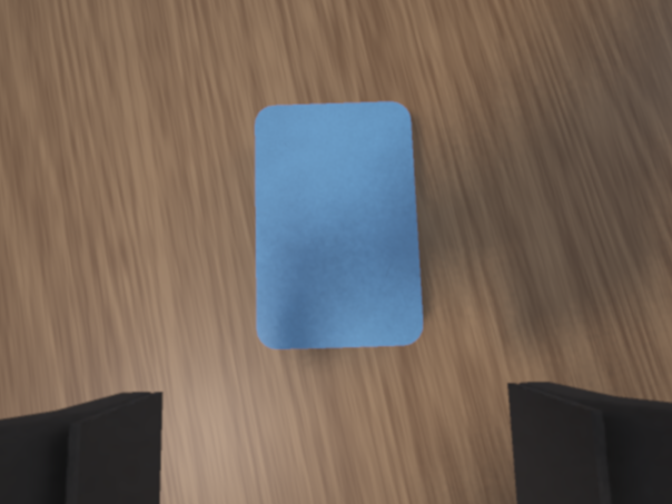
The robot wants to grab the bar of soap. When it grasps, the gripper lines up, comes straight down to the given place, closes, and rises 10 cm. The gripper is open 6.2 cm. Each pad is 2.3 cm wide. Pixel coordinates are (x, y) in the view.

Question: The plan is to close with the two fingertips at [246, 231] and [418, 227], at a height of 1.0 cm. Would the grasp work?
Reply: Yes
